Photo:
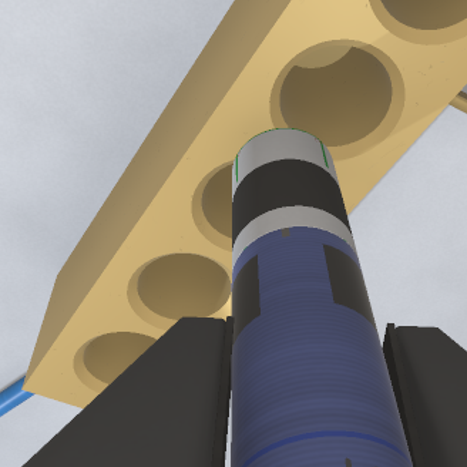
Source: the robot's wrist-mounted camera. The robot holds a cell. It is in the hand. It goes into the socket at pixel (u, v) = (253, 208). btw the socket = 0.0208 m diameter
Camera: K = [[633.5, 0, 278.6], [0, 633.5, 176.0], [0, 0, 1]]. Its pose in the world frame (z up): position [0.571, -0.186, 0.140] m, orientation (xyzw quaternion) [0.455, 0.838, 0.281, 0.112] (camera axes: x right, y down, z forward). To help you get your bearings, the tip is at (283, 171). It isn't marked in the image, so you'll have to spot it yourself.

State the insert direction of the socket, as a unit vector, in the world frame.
[0.00, 0.00, -1.00]

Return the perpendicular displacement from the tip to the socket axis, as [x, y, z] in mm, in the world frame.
[14.1, 3.1, 0.0]

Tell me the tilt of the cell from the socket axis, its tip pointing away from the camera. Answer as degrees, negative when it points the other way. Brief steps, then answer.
If it were straight, the cell would be seen about 35° from end-on
It's seen about 32° from end-on
Its rear end leans 35 - 32 = 3° nearer to the camera, so its tip points further from the camera
Answer: 3

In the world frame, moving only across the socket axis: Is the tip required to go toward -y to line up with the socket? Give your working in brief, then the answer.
Move to the right ≈ -6.3 mm, along [-0.61, 0.79, 0.00]
Move further from the camera ≈ 13.0 mm, along [0.79, 0.61, 0.00]
y: -6.3 × 0.79 + 13.0 × 0.61 = 3.0 mm
Answer: no

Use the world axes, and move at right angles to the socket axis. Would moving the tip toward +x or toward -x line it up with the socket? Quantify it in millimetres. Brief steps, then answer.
Move to the right ≈ -6.3 mm, along [-0.61, 0.79, 0.00]
Move further from the camera ≈ 13.0 mm, along [0.79, 0.61, 0.00]
x: -6.3 × -0.61 + 13.0 × 0.79 = 14.1 mm
Answer: +x, 14.1 mm

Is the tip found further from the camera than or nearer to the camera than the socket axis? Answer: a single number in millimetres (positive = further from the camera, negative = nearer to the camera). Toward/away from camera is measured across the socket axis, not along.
-13.0

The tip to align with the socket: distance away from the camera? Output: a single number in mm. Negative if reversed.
13.0

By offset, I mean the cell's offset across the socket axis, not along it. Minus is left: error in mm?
6.3 mm

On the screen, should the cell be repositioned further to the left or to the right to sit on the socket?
It should be repositioned further to the left.

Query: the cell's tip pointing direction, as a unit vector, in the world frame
[0.04, 0.04, -1.00]

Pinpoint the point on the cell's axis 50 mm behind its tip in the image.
(312, 402)

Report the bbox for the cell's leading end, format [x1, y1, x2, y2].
[232, 126, 333, 213]

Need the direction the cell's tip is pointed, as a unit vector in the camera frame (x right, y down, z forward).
[-0.06, -0.53, 0.85]

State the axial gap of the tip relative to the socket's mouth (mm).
6.9 mm

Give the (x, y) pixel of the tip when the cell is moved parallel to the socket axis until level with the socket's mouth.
(280, 151)
